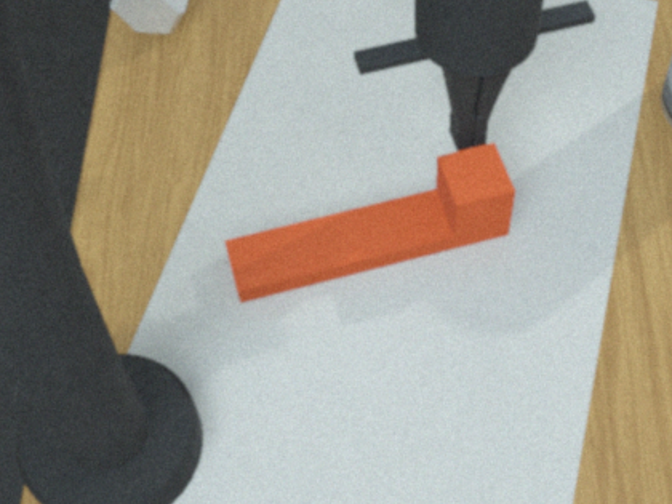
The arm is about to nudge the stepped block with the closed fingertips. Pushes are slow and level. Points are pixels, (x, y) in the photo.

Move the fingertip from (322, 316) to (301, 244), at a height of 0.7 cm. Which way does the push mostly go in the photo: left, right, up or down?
up

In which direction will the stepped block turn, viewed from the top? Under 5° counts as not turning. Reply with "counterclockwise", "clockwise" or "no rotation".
clockwise
